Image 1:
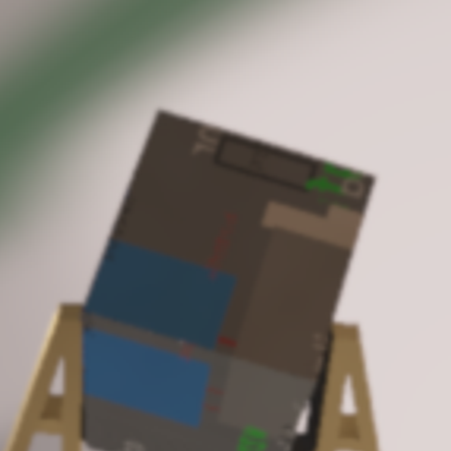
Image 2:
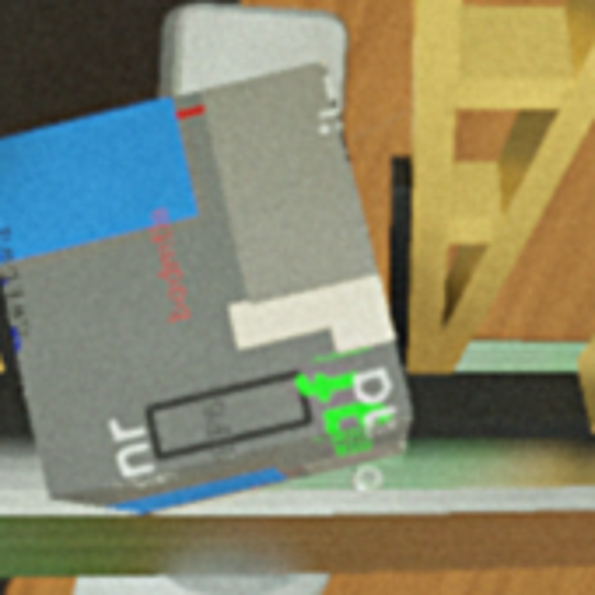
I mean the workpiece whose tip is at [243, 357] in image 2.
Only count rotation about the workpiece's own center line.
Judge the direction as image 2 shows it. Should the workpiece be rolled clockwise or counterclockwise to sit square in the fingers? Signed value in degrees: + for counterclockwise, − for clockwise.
-14
